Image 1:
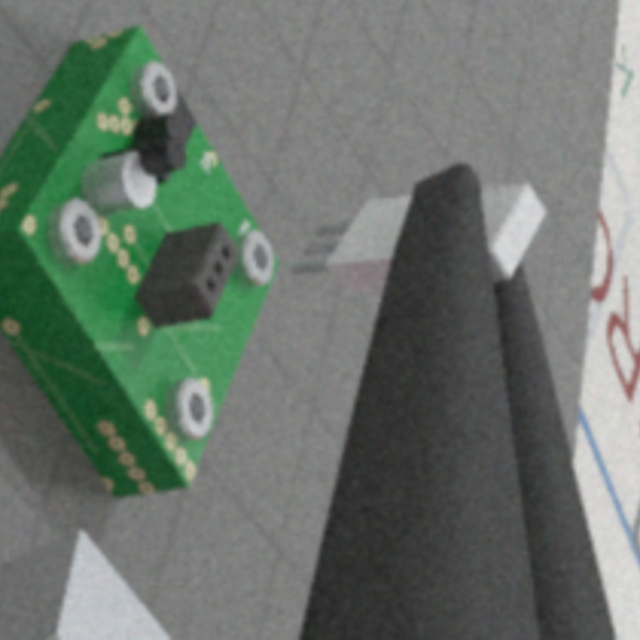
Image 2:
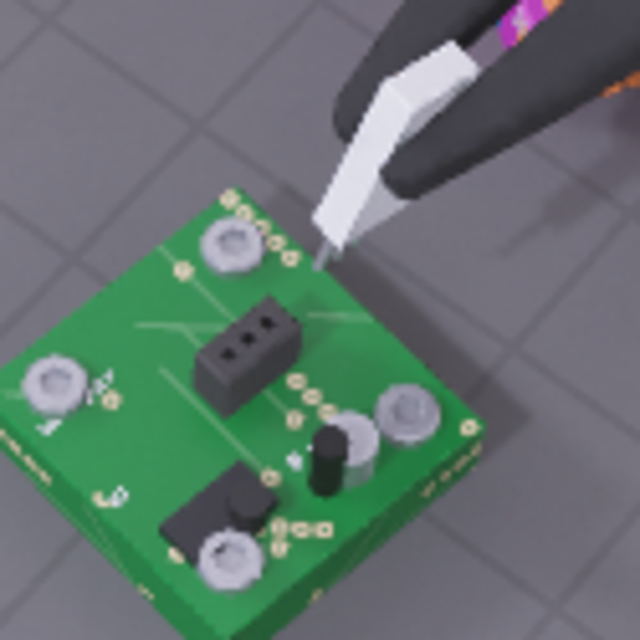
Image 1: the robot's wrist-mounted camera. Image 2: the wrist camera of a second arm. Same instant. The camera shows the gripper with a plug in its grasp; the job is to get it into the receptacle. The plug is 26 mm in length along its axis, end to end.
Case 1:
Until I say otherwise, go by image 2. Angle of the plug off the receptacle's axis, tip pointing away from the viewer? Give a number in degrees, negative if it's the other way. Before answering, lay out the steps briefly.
Tip at (336, 256)
20 mm back along its center line: (408, 120)
If it were straight, that would be at (350, 135)
The difference has a component of 25.1 px away from the viewer
At about 10.15 px/mm, that's 25.1 / 10.15 = 2.5 mm
Its rear end leans asin(2.5 / 20) = 7° that way, so its tip points toward the viewer
So: -7

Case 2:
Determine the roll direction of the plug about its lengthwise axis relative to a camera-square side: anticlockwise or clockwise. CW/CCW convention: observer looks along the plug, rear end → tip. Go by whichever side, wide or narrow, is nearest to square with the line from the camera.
Clockwise

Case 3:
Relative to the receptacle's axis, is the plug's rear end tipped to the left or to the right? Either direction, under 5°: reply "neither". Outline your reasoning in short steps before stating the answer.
Tip at (336, 256)
20 mm back along its center line: (408, 120)
If it were straight, that would be at (350, 135)
The difference has a component of 56.9 px to the right
At about 11.85 px/mm, that's 56.9 / 11.85 = 4.8 mm
Its rear end leans asin(4.8 / 20) = 14° that way, so its tip points to the left
So: Right

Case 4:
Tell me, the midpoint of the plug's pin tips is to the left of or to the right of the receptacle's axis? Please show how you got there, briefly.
Tip at (336, 256), receptacle at (248, 338)
Gap along the axis ≈ 14.5 mm
Pushed straight in, it lands at (327, 333)
Its miss has a component of 77.5 px to the right
Scale that way ≈ 10.53 px/mm
Offset = 77.5 / 10.53 = 7.4 mm
So: Right

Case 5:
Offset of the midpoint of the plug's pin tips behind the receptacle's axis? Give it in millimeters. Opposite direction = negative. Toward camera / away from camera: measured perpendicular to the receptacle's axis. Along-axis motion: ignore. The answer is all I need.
+1.2

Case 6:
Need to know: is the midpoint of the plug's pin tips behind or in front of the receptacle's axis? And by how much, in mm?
Behind, 1.2 mm

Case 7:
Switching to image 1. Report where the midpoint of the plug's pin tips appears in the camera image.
(305, 249)

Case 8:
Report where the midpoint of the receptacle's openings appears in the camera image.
(219, 268)

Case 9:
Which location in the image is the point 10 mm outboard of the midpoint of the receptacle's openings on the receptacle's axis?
(302, 252)

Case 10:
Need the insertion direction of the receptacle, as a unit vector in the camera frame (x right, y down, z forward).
[-0.89, 0.24, 0.39]

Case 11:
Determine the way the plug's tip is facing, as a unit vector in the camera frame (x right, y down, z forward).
[-0.76, 0.18, 0.62]

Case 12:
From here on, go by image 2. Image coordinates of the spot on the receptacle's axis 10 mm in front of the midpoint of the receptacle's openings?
(252, 285)

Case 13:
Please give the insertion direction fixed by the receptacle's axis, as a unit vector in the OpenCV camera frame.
[-0.03, 0.37, 0.93]

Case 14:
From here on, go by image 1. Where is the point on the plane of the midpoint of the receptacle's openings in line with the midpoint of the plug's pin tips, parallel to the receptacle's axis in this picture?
(180, 274)

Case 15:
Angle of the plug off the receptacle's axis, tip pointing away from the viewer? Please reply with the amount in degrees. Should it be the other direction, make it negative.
+15

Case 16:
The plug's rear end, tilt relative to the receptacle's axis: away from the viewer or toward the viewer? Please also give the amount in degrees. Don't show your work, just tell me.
Toward, 15°
